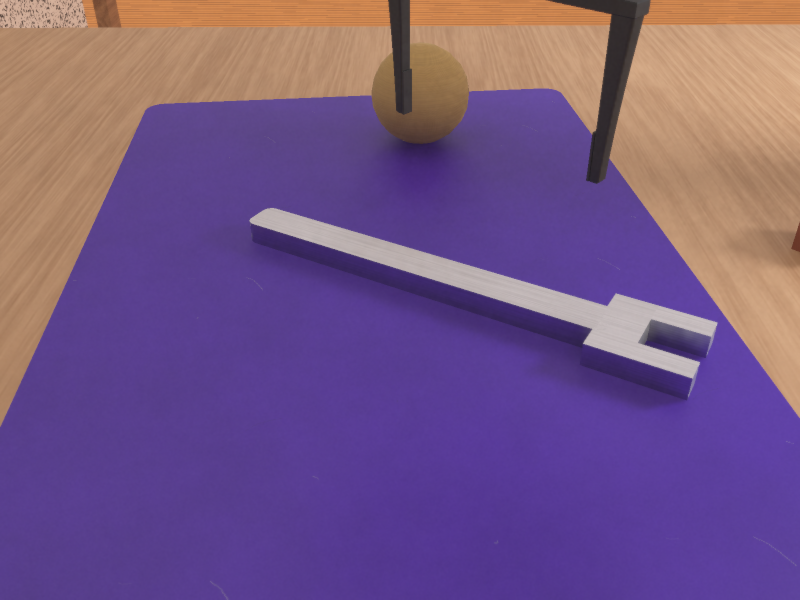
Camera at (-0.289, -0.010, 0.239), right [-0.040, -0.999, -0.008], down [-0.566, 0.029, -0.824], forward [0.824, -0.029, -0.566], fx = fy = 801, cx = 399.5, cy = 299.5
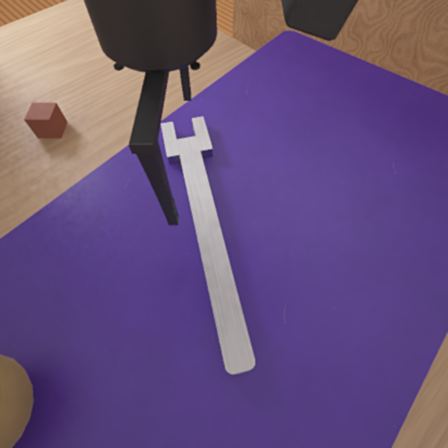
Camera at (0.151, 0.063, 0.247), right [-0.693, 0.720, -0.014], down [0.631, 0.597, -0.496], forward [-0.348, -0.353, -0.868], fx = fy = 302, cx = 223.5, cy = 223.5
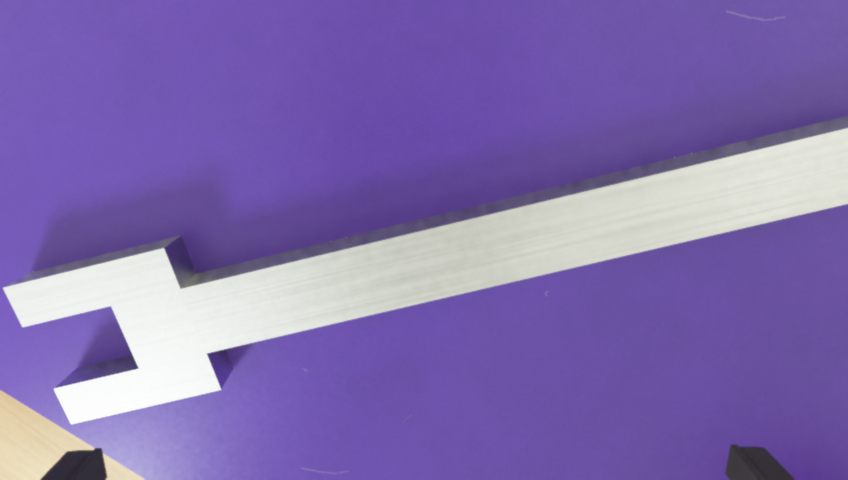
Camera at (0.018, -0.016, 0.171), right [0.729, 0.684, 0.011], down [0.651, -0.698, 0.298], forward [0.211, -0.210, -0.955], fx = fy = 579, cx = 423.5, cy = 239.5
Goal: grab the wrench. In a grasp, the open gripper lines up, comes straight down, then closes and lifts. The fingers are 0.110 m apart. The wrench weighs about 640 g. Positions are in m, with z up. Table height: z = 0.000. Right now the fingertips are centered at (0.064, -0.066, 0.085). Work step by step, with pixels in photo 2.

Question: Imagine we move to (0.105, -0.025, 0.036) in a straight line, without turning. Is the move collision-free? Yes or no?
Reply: Path of the gripper's tip: (181, 152) to (186, 253)
Height above the table: 0.085 m to 0.036 m
Nothing is in the way.
Answer: Yes
